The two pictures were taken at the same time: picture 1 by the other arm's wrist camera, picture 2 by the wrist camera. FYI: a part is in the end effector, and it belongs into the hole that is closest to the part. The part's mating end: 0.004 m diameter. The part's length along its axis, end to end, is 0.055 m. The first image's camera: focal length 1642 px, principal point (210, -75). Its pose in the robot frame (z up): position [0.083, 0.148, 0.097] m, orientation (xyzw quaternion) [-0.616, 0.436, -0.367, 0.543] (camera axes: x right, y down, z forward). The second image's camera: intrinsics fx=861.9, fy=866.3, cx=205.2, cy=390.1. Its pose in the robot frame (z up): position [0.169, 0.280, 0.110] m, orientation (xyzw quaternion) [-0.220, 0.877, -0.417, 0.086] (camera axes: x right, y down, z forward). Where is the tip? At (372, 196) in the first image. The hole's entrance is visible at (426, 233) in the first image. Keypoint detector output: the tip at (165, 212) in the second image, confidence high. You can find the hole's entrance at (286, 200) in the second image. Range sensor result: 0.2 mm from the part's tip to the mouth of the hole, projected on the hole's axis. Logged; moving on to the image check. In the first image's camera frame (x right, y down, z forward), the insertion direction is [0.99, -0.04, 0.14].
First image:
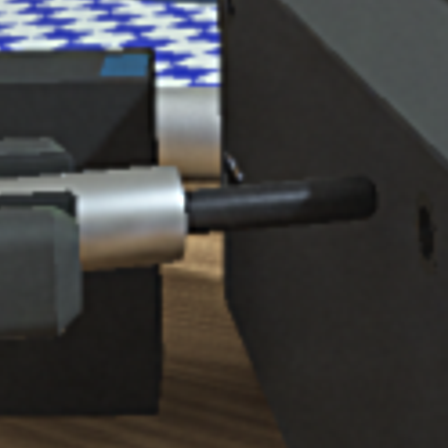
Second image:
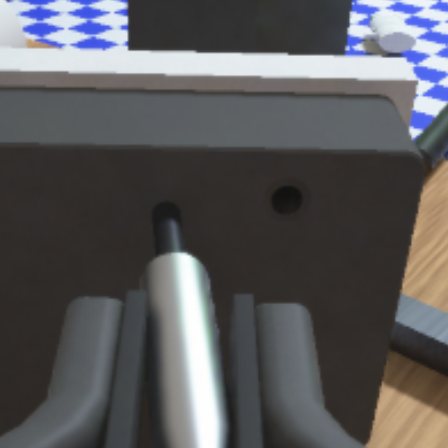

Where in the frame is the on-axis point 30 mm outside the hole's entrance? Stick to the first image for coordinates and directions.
(49, 260)
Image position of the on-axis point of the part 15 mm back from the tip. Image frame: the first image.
(209, 210)
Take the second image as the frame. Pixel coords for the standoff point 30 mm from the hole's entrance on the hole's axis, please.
(313, 327)
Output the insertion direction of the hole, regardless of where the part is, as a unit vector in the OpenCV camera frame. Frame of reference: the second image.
[-0.03, -0.64, 0.77]
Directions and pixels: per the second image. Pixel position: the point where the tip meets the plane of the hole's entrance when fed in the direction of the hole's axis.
(165, 211)
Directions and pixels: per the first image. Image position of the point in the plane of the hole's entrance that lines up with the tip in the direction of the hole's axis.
(375, 196)
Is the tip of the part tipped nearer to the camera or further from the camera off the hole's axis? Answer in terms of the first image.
Further
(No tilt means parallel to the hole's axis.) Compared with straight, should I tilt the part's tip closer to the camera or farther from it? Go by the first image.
Closer to the camera.
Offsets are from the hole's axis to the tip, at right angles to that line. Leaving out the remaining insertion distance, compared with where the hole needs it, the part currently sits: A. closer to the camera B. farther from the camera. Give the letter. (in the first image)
B
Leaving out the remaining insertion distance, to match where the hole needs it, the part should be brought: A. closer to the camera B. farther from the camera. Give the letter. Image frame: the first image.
A
